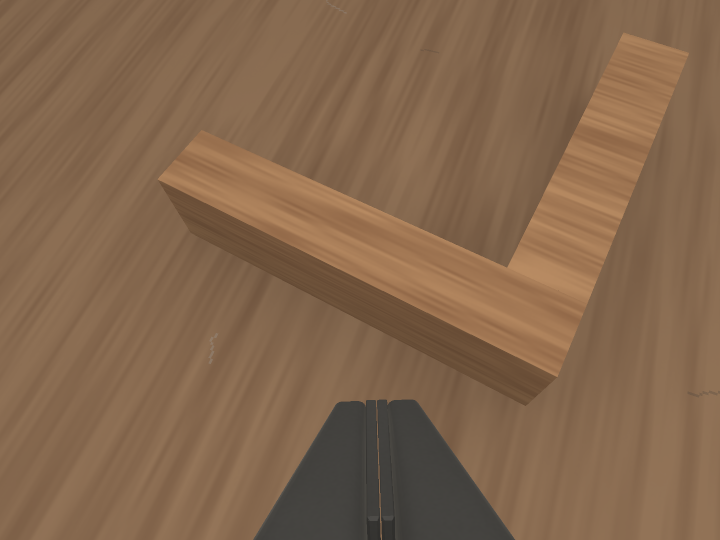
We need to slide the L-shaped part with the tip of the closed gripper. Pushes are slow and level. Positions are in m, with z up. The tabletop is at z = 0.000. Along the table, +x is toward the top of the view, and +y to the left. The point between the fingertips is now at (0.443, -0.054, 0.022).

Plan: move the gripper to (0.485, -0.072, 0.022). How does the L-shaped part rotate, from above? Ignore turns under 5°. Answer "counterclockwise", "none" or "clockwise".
none

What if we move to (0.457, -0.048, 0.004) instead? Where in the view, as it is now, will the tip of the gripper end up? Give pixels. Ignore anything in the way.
(356, 380)

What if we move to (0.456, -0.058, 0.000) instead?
(392, 387)

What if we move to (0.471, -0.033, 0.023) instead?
(292, 302)
